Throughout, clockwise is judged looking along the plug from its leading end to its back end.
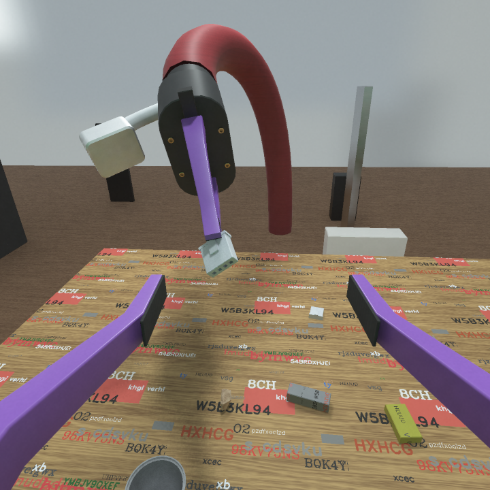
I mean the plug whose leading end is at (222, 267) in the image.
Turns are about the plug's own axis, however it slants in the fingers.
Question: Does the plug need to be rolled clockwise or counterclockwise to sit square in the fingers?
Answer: clockwise
